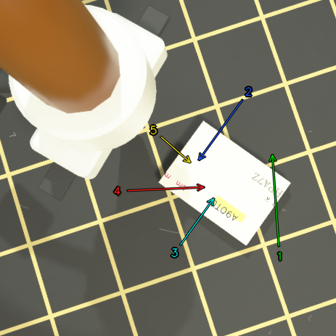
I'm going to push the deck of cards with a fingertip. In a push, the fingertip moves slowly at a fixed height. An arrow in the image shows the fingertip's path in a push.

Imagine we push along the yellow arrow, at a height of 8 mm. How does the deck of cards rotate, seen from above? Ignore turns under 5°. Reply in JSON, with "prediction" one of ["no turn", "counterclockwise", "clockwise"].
{"prediction": "no turn"}
